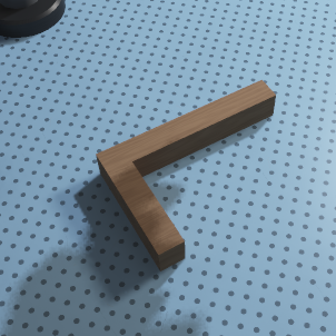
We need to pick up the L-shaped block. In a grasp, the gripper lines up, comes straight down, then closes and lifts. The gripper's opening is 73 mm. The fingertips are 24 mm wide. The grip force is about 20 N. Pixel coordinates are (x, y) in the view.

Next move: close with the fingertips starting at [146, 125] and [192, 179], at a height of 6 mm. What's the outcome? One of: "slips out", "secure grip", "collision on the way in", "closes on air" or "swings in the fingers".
secure grip
